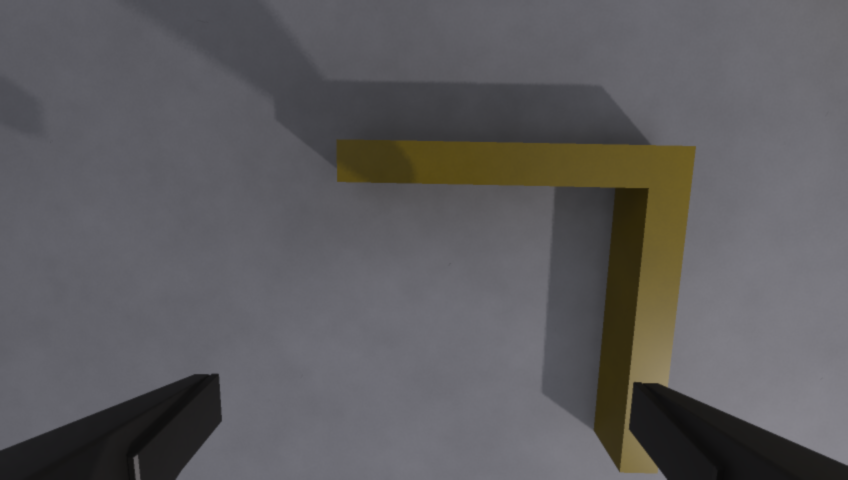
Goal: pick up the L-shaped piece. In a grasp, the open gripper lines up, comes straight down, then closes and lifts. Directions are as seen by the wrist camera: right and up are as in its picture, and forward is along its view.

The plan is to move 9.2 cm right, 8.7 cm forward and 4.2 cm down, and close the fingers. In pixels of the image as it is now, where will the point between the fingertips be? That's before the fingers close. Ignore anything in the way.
(623, 423)

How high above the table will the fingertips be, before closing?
1.3 cm

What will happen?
It's held firmly, and lifts cleanly.

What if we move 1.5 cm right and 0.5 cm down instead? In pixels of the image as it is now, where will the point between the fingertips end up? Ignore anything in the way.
(481, 418)

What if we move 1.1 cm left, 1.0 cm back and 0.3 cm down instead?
(382, 427)

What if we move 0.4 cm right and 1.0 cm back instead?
(442, 415)

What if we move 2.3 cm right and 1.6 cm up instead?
(510, 342)
